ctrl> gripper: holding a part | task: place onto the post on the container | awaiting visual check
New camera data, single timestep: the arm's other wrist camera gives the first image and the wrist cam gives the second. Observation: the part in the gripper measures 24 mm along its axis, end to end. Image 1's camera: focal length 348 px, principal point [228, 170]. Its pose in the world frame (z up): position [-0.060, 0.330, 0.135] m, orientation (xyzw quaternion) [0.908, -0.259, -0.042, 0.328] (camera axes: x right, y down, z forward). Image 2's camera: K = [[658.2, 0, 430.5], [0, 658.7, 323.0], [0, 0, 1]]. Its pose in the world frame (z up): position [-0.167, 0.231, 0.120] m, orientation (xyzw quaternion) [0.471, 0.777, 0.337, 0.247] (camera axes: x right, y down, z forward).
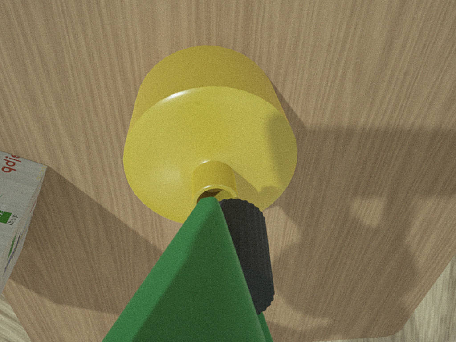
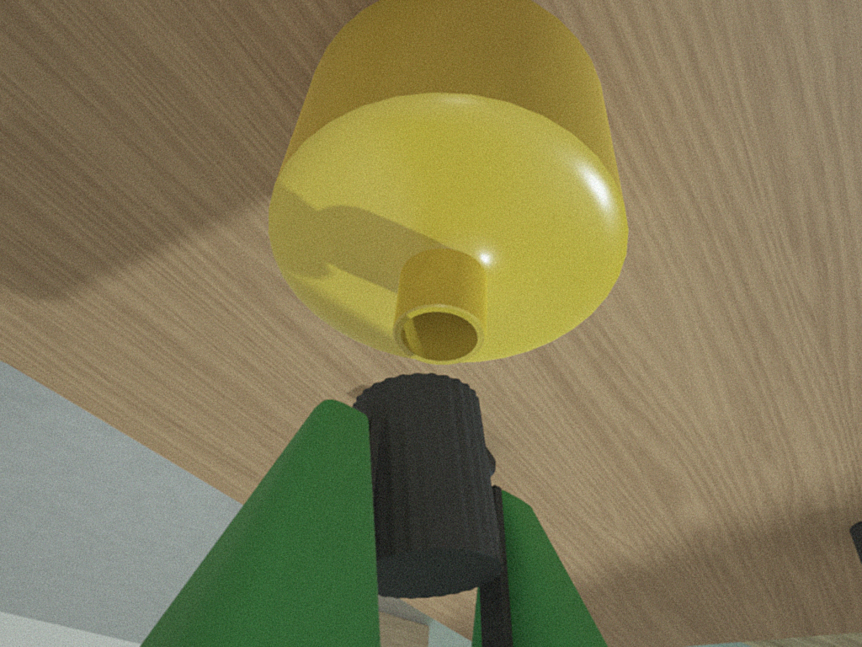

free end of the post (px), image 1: [215, 202]
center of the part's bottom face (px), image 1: [232, 224]
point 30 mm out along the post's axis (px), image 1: [223, 286]
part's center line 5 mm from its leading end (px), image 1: [232, 236]
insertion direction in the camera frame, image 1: [-0.09, -0.62, 0.78]
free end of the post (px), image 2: [439, 337]
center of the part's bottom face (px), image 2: [415, 408]
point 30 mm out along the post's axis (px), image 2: [425, 522]
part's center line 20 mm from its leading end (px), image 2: [426, 541]
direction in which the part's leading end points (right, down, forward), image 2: [-0.08, -0.78, 0.62]
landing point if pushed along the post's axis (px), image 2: [421, 350]
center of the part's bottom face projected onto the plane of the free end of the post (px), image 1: [229, 198]
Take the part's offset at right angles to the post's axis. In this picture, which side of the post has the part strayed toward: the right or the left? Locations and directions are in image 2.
It has strayed toward the left.
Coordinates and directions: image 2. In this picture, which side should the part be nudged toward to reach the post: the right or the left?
It should be nudged toward the right.
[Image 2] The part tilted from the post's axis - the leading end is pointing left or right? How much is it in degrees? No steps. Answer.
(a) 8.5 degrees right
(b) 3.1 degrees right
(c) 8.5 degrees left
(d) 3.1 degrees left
c
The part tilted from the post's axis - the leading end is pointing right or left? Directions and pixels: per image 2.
left
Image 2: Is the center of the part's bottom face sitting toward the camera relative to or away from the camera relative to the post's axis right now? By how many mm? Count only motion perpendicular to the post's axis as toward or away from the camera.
away, 4 mm
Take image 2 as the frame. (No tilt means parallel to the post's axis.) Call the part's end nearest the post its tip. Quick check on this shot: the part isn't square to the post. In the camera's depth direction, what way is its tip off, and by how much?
Toward the camera, 1.7°
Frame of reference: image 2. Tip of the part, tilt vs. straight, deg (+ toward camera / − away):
1.7°
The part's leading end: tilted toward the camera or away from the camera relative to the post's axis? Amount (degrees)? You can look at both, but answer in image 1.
away, 7.0 degrees
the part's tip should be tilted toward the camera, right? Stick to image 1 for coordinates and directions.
yes
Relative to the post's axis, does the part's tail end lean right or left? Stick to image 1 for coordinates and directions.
left
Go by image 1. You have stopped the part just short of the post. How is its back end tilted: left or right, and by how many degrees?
Left, 5.2°
